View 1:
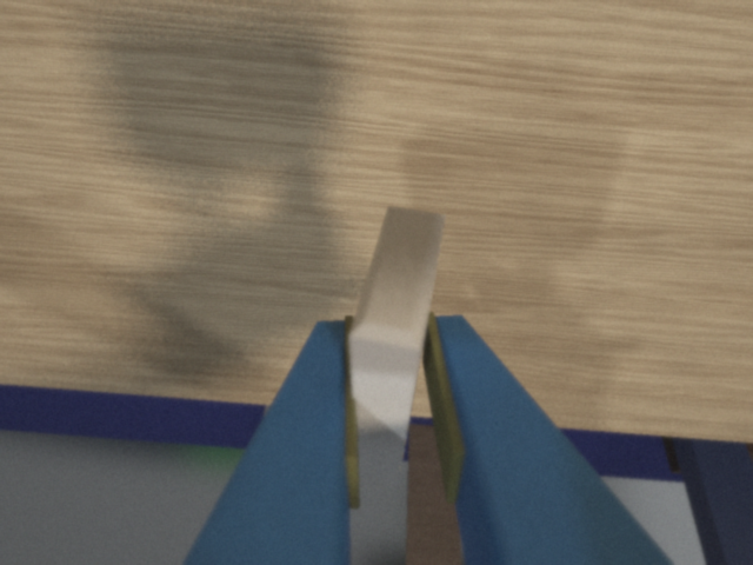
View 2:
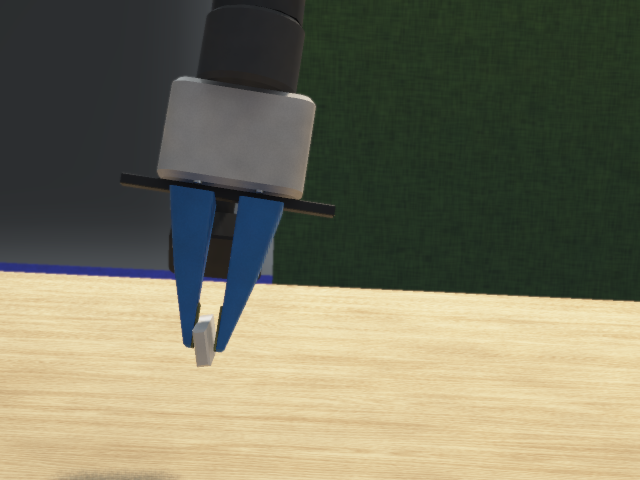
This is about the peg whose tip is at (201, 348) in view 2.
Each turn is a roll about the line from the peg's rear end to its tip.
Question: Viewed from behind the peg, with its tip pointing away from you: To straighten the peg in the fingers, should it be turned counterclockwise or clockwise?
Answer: counterclockwise

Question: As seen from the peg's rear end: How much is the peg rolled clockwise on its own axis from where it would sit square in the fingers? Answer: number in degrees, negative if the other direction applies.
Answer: 16
